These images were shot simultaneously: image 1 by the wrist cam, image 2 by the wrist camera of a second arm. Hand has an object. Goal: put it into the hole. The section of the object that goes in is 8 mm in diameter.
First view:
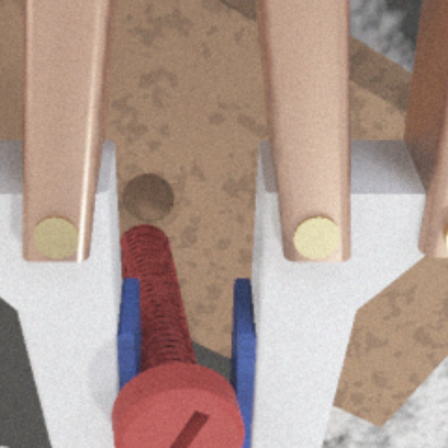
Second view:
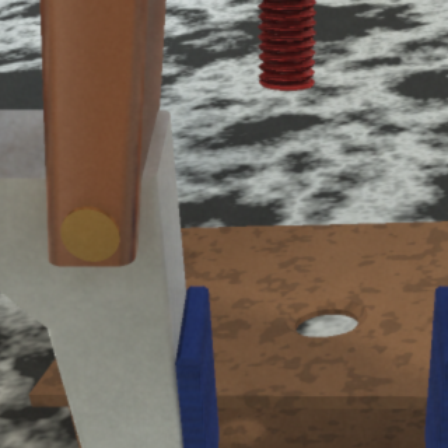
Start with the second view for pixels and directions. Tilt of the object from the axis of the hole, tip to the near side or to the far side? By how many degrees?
near side, 2°

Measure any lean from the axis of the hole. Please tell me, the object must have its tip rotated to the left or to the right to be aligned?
To the right.

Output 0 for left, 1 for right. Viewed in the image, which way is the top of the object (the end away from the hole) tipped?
1

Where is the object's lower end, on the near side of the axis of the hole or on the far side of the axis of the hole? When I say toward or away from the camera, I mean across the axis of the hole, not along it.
far side

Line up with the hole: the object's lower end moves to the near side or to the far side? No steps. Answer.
near side

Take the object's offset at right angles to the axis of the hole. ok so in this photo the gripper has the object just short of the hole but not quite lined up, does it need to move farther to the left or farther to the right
farther to the right

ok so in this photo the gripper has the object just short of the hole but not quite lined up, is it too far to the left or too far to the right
too far to the left
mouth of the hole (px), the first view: (148, 200)
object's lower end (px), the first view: (143, 246)
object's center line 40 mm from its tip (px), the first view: (175, 418)
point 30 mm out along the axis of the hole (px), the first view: (142, 290)
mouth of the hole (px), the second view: (325, 317)
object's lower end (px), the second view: (286, 84)
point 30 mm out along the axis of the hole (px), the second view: (304, 115)
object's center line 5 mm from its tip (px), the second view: (286, 46)
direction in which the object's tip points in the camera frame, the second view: [-0.02, 0.84, 0.54]
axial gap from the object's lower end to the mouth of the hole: 32 mm
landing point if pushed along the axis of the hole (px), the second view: (310, 294)
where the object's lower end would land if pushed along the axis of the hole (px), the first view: (150, 153)

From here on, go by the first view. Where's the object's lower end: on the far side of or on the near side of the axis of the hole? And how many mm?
near side, 9 mm
